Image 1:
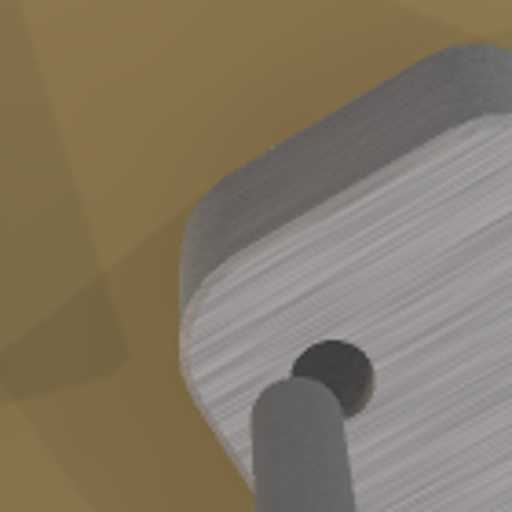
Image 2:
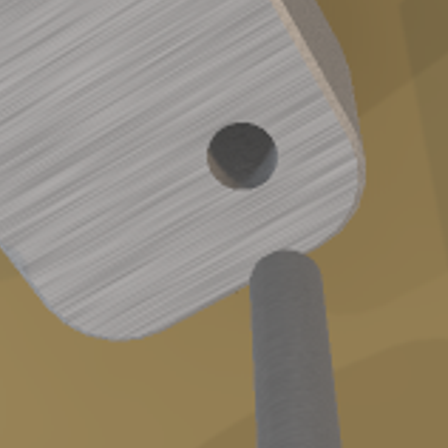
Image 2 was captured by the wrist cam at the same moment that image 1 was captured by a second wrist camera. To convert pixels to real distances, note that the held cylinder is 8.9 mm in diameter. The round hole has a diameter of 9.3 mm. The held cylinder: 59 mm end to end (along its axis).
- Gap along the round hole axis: 22.3 mm
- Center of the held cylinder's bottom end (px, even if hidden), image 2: (285, 279)
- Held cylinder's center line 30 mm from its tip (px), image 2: (296, 417)
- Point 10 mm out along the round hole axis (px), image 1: (337, 418)
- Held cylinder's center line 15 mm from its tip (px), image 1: (302, 482)
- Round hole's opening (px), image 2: (242, 156)
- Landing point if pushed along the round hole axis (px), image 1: (288, 333)
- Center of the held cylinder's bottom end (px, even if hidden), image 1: (296, 416)
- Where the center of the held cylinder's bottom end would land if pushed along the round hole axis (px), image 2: (278, 195)
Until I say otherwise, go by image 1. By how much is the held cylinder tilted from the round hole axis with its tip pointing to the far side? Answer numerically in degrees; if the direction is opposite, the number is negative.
0
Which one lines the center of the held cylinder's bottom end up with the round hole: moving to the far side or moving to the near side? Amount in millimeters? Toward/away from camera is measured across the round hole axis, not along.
Far side, 5.9 mm
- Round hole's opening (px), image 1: (332, 381)
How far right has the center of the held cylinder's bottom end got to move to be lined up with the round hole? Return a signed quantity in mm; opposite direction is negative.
4.1
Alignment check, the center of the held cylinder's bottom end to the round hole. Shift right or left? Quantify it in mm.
Right, 4.1 mm
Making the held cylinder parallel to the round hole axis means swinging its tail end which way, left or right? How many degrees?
0 deg
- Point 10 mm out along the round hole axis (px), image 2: (244, 191)
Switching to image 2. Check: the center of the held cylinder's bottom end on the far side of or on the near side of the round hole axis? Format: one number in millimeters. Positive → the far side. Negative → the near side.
5.7
